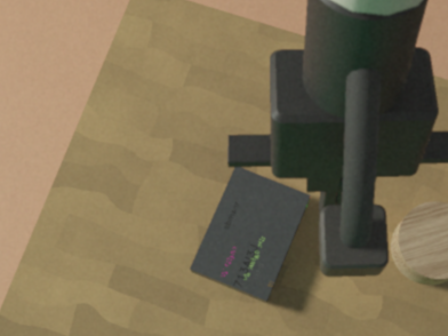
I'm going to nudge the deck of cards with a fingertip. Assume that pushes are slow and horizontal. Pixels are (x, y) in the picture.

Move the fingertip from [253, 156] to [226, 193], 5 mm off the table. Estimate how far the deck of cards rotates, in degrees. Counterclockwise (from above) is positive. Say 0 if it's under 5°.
23
